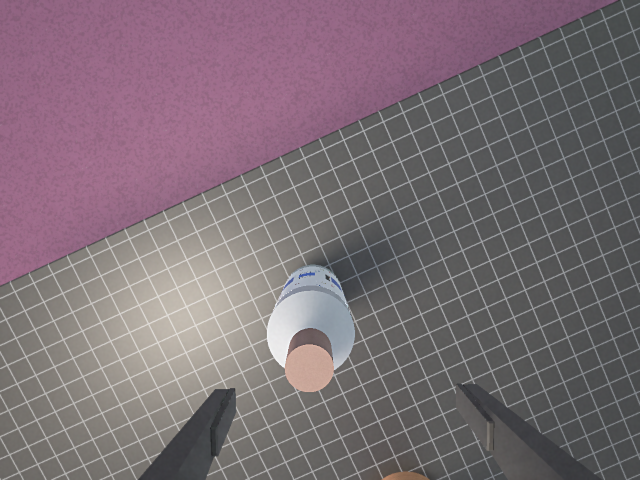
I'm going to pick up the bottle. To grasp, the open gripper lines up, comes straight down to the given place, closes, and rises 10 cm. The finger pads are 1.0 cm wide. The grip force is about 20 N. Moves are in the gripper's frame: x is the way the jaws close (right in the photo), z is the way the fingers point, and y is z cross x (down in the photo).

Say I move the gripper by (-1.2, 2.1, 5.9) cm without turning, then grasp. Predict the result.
The fingers miss it, and close on air.

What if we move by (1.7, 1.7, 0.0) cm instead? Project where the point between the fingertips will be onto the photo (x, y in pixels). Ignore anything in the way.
(392, 441)

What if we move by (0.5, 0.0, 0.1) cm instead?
(357, 395)

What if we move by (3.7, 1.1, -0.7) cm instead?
(451, 433)

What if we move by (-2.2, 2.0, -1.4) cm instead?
(286, 478)
